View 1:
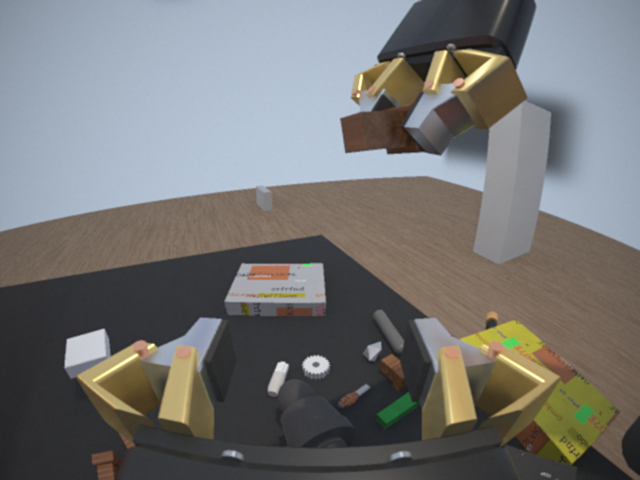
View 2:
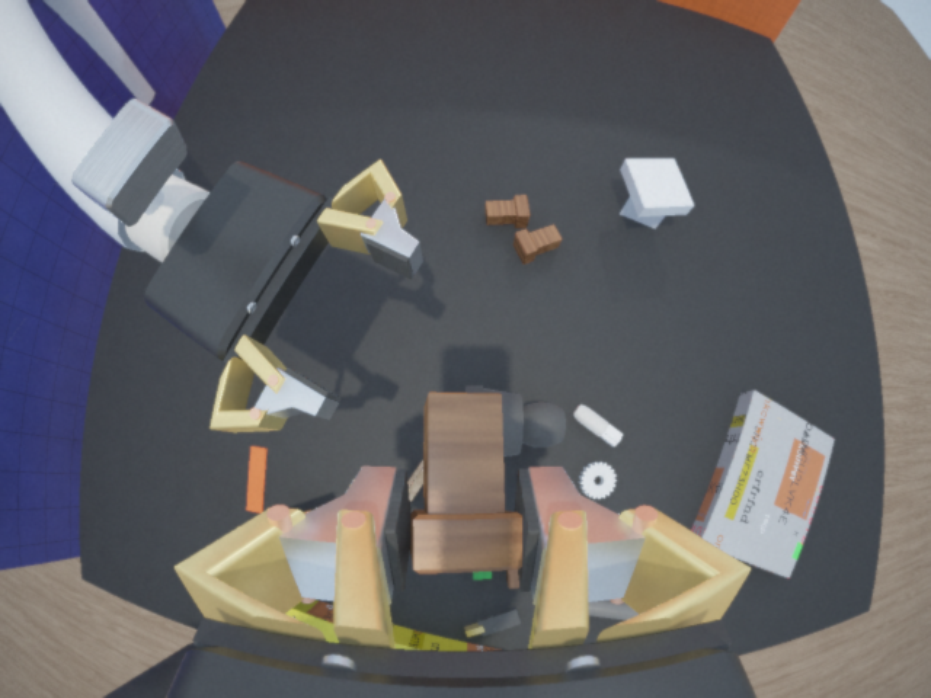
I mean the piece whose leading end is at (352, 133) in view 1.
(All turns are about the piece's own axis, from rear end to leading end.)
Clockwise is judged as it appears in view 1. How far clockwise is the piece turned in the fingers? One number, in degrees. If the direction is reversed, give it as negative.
-9
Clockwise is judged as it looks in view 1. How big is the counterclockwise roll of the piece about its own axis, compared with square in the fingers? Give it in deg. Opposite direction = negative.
9
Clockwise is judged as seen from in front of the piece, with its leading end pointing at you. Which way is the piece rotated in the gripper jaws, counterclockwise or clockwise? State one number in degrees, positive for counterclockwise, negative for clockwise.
9
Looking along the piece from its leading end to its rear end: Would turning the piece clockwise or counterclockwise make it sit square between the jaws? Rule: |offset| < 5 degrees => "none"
clockwise
